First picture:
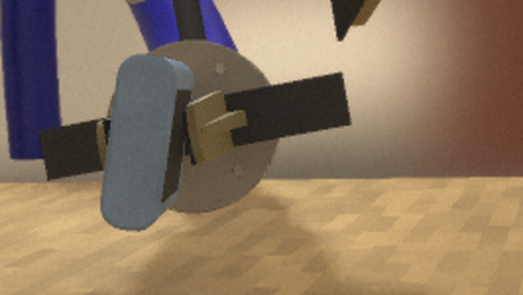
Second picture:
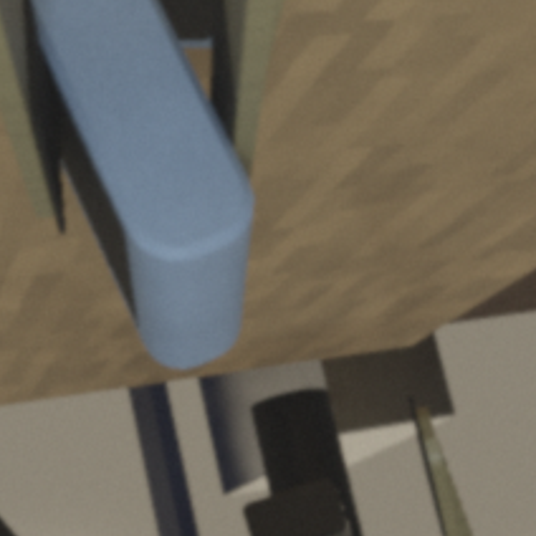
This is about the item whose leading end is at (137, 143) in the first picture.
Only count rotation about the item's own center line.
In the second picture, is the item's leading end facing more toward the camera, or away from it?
away
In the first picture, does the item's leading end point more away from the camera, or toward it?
toward
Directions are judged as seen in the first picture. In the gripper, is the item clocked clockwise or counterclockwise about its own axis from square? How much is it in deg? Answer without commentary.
19° clockwise
